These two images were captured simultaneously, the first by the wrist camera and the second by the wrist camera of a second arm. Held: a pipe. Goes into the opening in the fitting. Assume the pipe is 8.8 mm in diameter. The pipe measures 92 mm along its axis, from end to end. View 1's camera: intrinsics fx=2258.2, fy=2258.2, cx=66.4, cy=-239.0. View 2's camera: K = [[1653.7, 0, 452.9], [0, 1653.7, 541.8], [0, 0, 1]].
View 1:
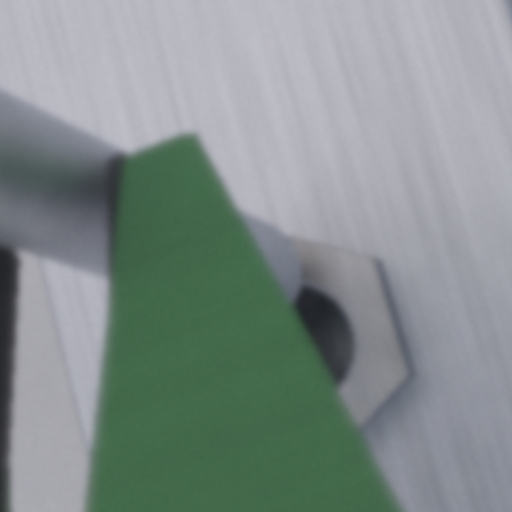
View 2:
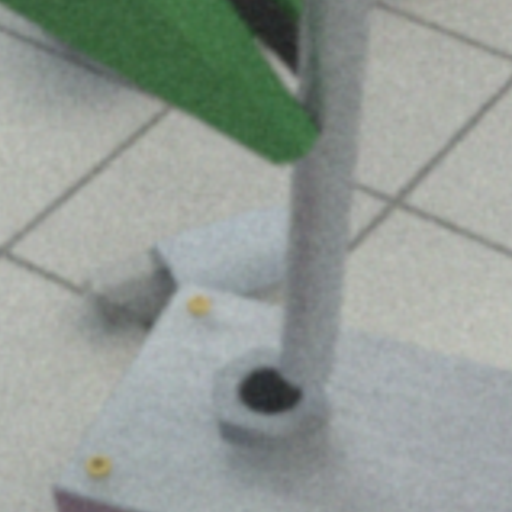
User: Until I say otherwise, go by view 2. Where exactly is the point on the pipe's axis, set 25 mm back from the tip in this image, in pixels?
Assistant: [317, 249]
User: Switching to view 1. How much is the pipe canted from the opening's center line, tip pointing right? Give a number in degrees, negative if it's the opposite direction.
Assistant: 1
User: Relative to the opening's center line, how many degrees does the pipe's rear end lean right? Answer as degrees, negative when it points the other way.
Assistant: -1
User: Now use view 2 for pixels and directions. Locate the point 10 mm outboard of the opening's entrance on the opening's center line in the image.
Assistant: [268, 345]
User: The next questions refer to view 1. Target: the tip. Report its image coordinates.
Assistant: [251, 272]
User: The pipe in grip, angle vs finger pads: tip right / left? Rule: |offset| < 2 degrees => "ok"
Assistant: ok
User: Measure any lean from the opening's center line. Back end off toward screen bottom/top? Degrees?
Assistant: Toward screen top, 4°
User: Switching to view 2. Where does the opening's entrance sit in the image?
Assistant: [270, 389]
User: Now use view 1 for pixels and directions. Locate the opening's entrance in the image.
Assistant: [294, 343]
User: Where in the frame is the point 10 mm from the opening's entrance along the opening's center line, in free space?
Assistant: [268, 343]
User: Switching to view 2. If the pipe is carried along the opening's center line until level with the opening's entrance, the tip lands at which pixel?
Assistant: [307, 398]
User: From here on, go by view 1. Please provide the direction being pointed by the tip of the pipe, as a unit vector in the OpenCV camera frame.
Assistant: [0.33, 0.31, 0.89]
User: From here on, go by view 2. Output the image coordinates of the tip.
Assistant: [306, 367]
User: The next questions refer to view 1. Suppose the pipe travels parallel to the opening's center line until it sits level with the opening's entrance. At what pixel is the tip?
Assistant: [270, 275]
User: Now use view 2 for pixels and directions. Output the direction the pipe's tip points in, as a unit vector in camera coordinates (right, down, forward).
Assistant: [-0.13, 0.59, 0.79]
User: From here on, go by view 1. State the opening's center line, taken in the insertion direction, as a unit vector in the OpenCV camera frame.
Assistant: [0.31, 0.24, 0.92]
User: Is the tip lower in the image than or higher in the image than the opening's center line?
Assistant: higher
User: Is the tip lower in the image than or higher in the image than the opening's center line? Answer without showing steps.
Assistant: higher
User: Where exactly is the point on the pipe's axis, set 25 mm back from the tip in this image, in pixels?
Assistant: [165, 236]
